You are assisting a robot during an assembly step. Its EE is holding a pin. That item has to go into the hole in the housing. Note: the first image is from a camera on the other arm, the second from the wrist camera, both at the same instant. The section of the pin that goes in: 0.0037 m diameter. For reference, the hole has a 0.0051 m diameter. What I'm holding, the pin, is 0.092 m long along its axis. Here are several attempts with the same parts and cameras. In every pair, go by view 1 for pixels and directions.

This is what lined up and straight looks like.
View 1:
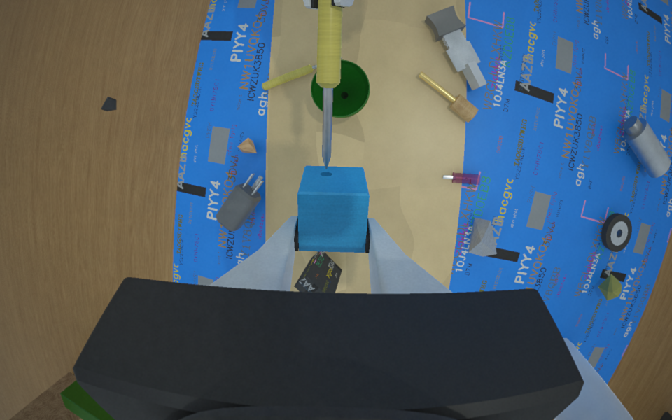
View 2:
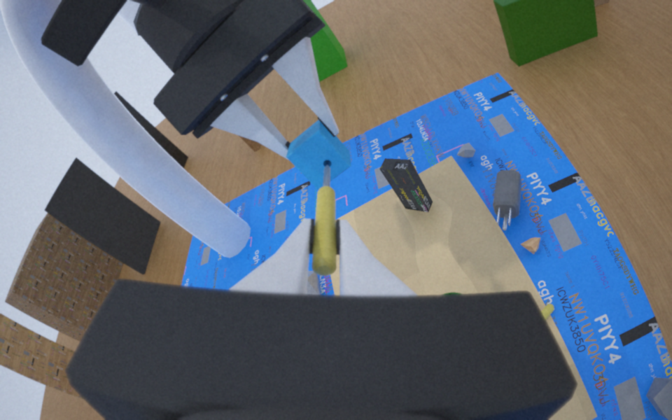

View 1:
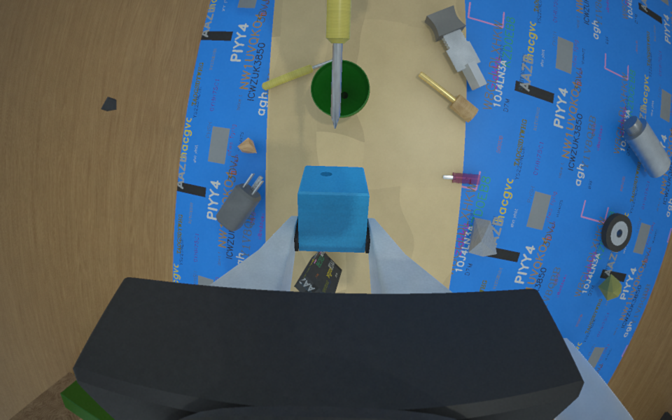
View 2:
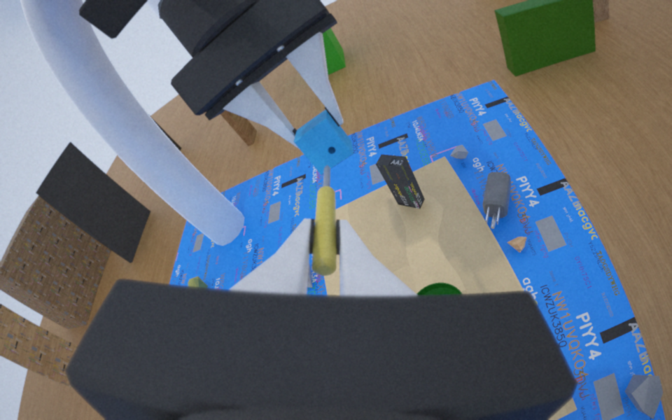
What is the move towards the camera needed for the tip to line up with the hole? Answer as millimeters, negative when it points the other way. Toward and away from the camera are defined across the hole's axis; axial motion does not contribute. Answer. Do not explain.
-0.1

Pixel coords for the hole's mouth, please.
(326, 174)

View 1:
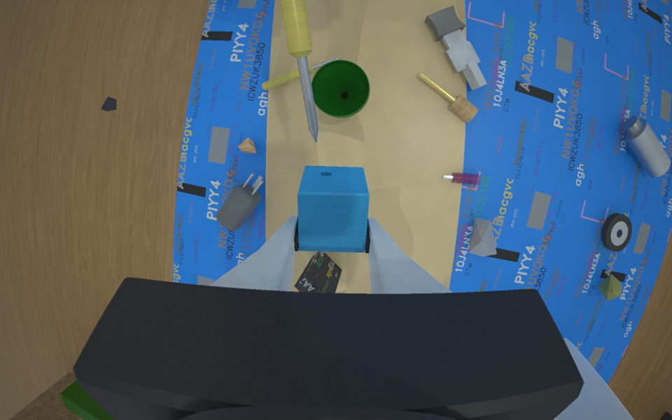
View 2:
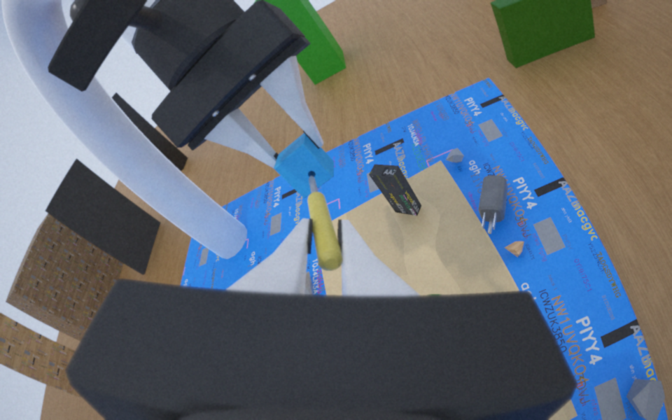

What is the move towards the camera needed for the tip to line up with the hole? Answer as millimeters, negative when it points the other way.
-3.9

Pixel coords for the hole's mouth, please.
(326, 174)

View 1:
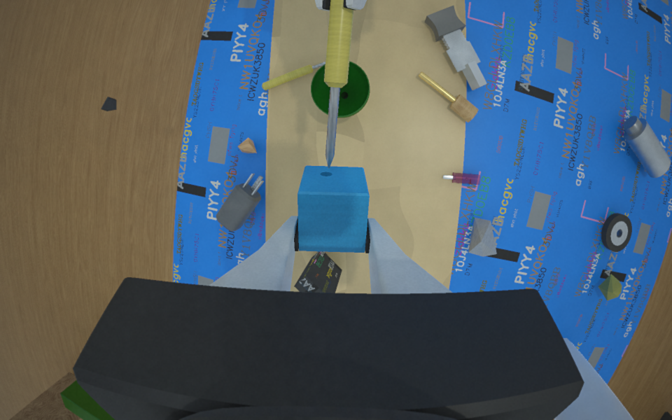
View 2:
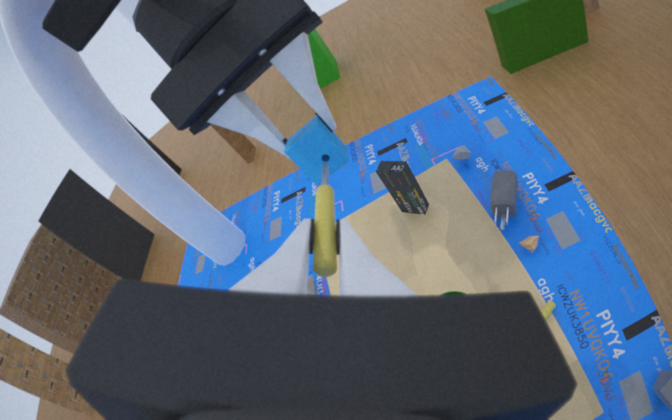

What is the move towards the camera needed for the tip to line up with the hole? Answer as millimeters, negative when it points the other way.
1.0

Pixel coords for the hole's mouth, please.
(326, 174)

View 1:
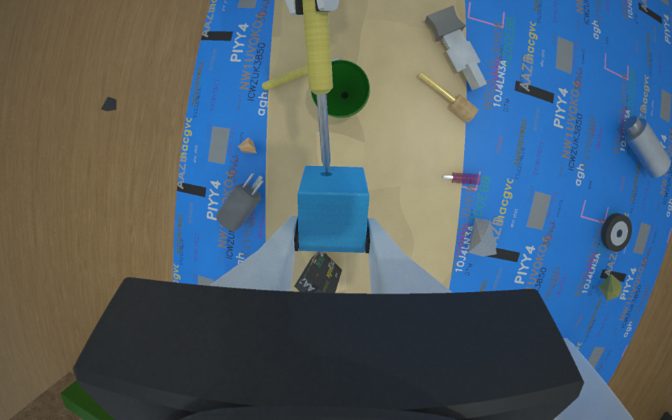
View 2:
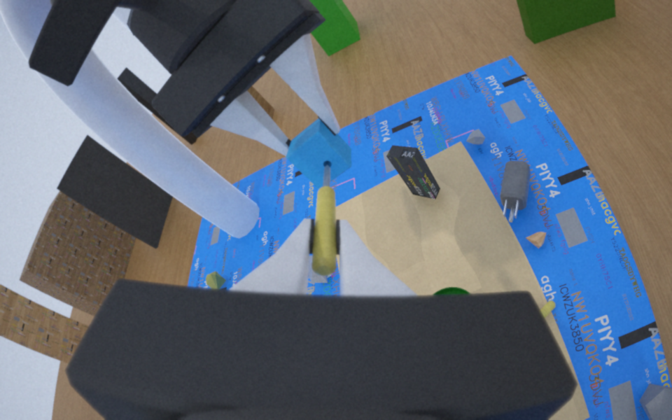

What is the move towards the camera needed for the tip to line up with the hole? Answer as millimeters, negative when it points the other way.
0.3

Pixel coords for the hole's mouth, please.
(326, 174)
